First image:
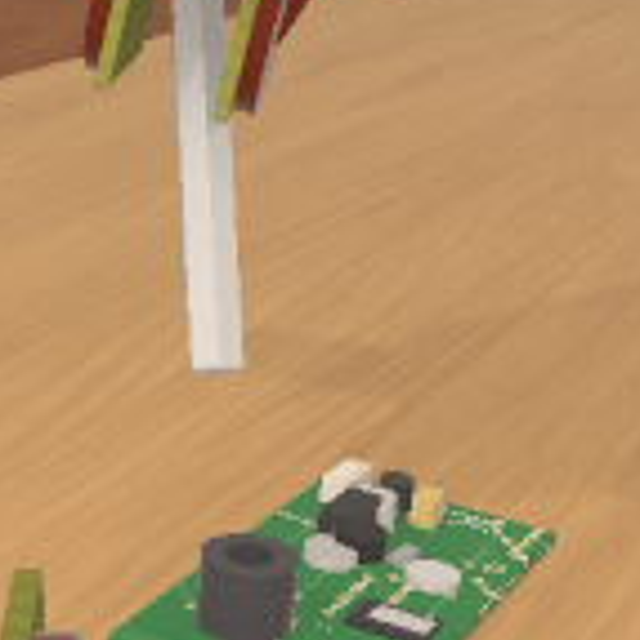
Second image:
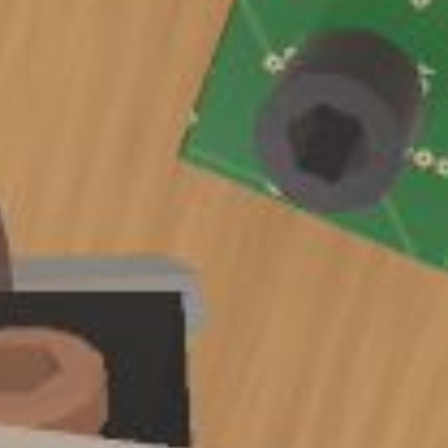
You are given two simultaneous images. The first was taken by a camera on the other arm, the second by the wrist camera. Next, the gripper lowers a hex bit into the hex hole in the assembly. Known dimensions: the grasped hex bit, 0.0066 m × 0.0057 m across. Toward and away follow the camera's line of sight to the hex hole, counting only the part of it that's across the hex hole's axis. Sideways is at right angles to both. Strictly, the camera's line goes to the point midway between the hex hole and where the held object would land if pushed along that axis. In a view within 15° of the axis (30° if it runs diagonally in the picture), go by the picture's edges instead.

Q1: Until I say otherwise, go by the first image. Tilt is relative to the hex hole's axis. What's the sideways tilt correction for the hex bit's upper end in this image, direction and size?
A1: Right, 9°
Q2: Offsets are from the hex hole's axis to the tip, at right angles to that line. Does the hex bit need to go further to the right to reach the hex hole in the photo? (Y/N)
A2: Y
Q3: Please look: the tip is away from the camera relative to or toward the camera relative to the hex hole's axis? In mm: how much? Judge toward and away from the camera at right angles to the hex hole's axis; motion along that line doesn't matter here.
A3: toward, 1 mm
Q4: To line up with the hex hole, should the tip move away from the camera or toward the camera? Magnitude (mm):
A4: away, 1 mm
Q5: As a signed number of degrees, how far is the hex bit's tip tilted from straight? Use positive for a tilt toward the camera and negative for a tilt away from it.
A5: +27°
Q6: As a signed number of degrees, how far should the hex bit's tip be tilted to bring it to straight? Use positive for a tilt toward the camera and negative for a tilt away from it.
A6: -27°
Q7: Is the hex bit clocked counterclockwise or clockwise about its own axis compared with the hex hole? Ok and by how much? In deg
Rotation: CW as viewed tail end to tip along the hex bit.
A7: counterclockwise, 4 degrees
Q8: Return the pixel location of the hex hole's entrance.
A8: (250, 554)
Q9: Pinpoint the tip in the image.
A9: (216, 371)
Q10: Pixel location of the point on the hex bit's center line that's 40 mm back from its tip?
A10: (197, 25)
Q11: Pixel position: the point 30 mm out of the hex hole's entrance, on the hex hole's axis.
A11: (277, 312)
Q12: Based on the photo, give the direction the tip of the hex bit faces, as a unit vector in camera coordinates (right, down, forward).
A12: [0.05, 0.99, -0.09]
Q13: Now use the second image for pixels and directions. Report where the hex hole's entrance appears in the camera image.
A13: (328, 144)
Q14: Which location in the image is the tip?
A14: (167, 302)
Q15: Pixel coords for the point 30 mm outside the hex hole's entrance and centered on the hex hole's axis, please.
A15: (223, 351)
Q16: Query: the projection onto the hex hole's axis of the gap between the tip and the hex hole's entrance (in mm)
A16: 23 mm
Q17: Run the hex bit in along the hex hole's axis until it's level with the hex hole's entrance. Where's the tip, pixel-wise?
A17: (252, 153)
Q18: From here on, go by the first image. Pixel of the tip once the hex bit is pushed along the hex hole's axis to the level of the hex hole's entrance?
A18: (198, 552)
